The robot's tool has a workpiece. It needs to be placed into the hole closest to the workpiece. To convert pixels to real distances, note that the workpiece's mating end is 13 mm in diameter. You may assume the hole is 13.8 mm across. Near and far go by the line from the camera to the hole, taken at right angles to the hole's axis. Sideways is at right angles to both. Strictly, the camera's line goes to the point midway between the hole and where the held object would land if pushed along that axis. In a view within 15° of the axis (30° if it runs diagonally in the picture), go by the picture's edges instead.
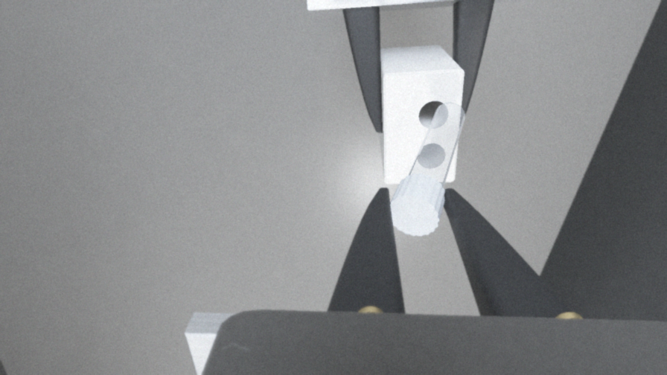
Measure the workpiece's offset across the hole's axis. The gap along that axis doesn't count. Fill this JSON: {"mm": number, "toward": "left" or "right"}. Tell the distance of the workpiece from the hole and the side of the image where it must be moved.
{"mm": 6.4, "toward": "left"}

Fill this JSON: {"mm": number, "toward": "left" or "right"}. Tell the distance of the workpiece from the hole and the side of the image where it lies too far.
{"mm": 6.4, "toward": "right"}

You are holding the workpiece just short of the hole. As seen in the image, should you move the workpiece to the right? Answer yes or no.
No

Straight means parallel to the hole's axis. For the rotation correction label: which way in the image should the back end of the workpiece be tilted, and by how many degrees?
Right, 20°

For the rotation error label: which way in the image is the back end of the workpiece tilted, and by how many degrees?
Left, 20°

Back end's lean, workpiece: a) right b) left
b
